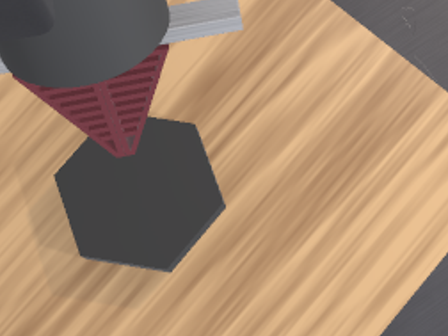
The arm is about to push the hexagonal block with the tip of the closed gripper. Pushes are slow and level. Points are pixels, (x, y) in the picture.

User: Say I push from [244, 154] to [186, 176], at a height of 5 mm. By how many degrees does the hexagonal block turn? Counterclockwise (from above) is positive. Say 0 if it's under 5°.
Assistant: 0
